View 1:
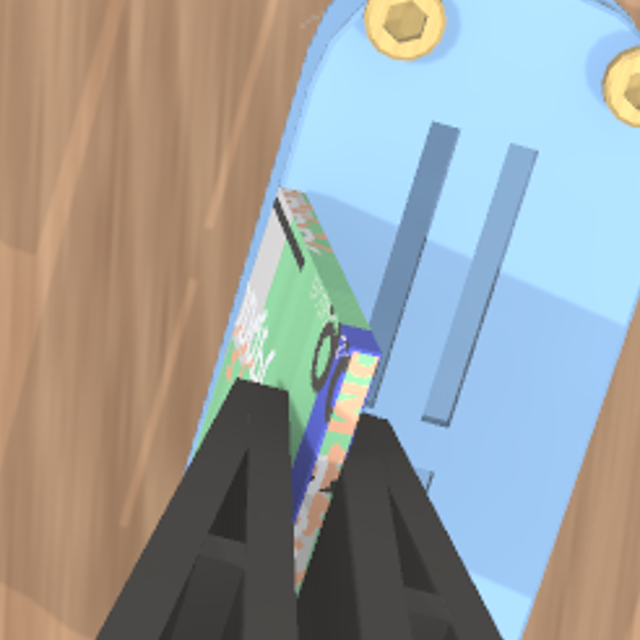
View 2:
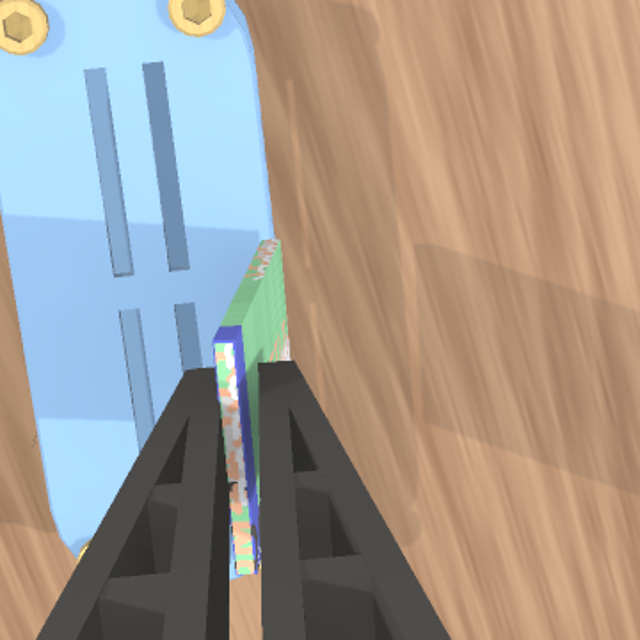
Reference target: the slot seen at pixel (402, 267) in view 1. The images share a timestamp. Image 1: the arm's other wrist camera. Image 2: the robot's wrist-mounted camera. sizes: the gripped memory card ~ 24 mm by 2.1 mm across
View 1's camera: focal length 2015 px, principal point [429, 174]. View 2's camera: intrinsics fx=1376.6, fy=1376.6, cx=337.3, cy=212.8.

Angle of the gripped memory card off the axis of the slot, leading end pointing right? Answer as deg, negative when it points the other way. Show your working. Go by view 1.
Leading end at [246, 329]
30 mm back along its center line: [305, 506]
If it were straight, that would be at [236, 489]
The difference has a component of 67.9 px right
At about 15.56 px/mm, that's 67.9 / 15.56 = 4.4 mm
Its rear end leans asin(4.4 / 30) = 8° that way, so its leading end points left
Final answer: -8
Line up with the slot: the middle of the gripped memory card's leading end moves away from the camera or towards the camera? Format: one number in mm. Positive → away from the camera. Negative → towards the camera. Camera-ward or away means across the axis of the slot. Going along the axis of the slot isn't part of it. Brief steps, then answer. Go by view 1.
View 1: leading end at [246, 329], slot at [402, 267]
View 2: leading end at [279, 338], slot at [196, 399]
Let g be the gap along the axis, d the offset away from view 1's camera, and s the offset to the right in view 1
s ≈ -12.4 mm
In view 1 it looks 2.8 mm out along the axis: 0.32 g + 0.94 d + 0.12 s = 2.8
In view 2 it looks -7.8 mm out along the axis: 0.39 g - 0.8 d + 0.46 s = -7.8
Solving: g = 2.3 mm, d = 3.8 mm
Final answer: -3.8
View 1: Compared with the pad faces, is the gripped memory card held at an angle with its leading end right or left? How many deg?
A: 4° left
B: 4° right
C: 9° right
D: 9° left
D
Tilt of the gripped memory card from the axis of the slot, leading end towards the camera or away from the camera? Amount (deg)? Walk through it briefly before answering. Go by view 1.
If it were straight, the gripped memory card would be seen about 20° from end-on
It's seen about 24° from end-on
Its rear end leans 24 - 20 = 4° away from the camera, so its leading end points towards the camera
Final answer: Towards, 4°
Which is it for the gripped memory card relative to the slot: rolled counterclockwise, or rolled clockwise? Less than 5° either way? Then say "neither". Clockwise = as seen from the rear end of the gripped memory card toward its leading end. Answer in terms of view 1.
neither
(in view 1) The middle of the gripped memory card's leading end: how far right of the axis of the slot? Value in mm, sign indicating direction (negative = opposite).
-12.4
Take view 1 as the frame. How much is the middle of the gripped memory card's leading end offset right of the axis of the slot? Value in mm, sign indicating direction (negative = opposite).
-12.4
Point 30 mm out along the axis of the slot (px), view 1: [425, 412]
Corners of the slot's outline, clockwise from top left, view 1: [431, 120], [461, 129], [373, 408], [344, 401]
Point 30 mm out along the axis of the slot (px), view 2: [186, 521]
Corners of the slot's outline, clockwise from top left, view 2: [173, 304], [194, 302], [218, 491], [198, 493]
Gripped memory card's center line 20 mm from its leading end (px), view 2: [254, 408]
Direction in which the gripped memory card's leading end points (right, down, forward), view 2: [0.09, -0.27, 0.96]
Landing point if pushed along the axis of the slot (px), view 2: [279, 331]
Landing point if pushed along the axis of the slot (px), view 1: [247, 319]
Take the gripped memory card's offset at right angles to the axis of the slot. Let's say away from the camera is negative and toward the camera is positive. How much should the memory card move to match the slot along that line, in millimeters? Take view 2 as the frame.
-8.7 mm
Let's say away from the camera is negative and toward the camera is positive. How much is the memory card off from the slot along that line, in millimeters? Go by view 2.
+8.7 mm
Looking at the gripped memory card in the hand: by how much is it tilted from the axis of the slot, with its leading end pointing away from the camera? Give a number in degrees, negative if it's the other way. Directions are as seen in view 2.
-1
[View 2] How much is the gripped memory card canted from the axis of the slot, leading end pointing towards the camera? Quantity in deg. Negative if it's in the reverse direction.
1
